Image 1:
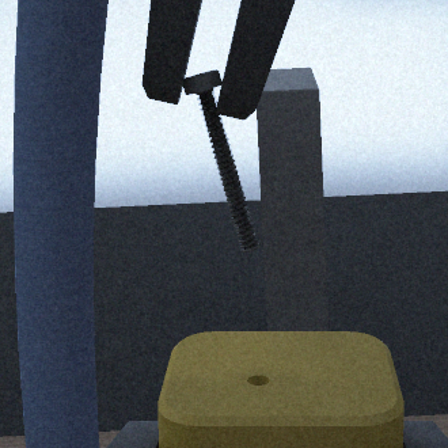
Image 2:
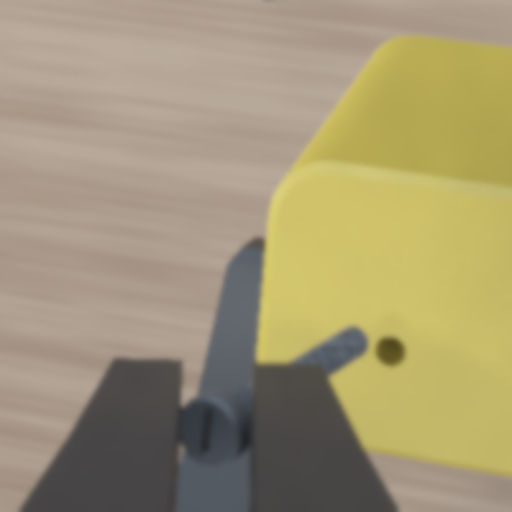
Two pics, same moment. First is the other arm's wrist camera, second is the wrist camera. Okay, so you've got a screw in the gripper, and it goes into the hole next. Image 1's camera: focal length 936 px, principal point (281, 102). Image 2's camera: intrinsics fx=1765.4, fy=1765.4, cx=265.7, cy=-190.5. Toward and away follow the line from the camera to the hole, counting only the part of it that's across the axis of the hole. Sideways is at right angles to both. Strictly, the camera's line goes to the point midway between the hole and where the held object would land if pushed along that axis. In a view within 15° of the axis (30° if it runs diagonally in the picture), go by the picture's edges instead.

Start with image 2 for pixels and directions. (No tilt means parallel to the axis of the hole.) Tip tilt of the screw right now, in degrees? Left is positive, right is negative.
-16°
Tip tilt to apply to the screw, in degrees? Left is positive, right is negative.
+16°
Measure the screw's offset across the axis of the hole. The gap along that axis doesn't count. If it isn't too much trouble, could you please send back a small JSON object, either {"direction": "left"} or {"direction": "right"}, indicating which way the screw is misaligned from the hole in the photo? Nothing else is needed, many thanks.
{"direction": "left"}
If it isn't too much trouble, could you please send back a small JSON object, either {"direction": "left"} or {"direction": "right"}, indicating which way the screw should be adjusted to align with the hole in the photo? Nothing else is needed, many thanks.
{"direction": "right"}
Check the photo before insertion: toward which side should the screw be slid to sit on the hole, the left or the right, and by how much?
The right, 3.5 mm
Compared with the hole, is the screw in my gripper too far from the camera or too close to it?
It's too close to the camera.
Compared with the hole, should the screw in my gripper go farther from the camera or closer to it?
It should go farther from the camera.
